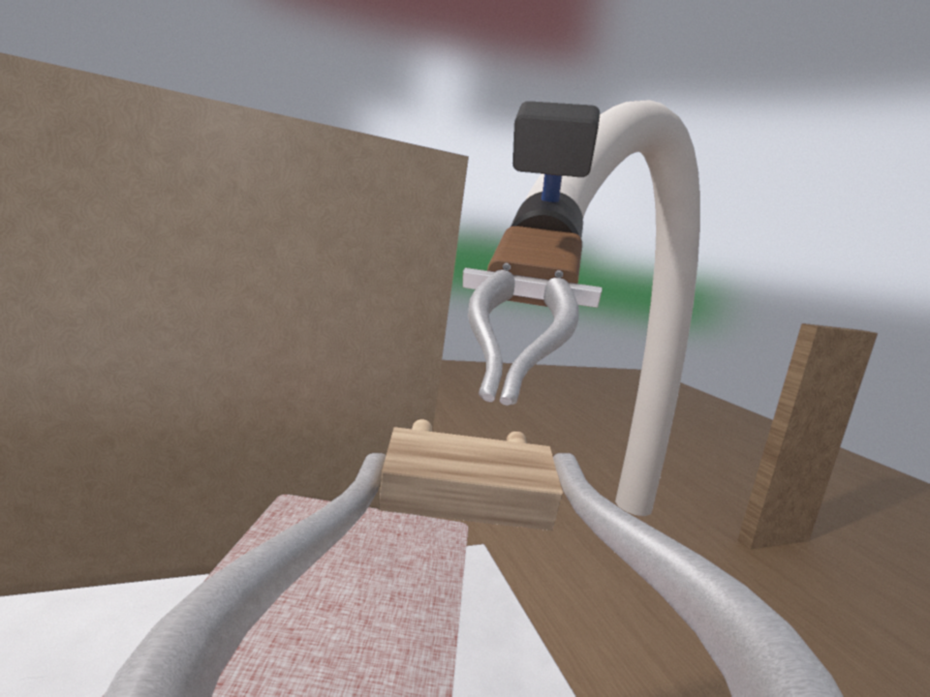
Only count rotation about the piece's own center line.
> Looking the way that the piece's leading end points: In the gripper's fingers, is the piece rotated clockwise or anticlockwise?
Clockwise
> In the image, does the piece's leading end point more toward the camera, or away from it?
Away
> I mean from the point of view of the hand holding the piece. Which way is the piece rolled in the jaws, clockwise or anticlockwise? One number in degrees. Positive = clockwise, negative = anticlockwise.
8.4
